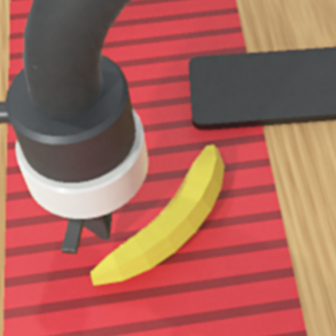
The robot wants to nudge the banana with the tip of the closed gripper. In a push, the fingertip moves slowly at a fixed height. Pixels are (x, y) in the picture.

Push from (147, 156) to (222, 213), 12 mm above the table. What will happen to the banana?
It slides, and turns clockwise by about 40° (seen from above).
